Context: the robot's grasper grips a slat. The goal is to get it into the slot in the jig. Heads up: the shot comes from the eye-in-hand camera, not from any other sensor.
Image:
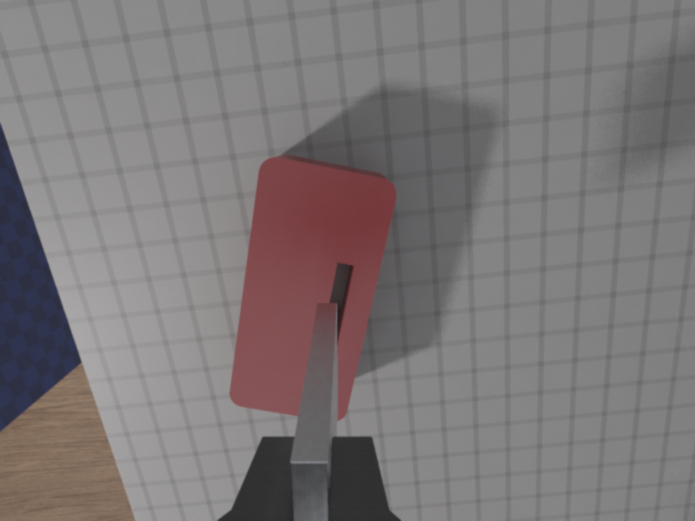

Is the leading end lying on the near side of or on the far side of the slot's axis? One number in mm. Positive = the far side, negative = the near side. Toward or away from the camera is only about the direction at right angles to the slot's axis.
-1.2
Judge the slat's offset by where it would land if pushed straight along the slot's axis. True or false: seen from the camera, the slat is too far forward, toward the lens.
True
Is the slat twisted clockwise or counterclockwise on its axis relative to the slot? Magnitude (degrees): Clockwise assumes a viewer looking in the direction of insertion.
Counterclockwise, 11°
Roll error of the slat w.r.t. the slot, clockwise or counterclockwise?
Counterclockwise
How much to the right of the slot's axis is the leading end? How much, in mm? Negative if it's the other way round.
-2.3
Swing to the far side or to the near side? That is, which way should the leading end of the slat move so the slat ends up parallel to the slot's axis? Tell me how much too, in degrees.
0°
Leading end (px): (328, 358)
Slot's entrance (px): (337, 307)
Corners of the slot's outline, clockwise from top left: (337, 262), (354, 265), (336, 350), (320, 347)
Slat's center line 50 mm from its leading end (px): (319, 458)
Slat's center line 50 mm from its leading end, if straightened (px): (319, 458)
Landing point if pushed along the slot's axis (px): (332, 305)
